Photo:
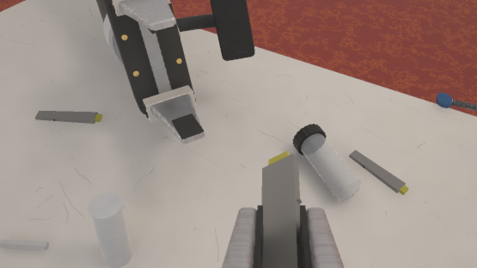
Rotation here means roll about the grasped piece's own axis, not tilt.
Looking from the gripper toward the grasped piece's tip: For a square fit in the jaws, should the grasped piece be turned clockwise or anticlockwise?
clockwise
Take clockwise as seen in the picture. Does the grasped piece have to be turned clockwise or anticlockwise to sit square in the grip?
clockwise
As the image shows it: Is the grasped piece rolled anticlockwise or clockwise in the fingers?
anticlockwise
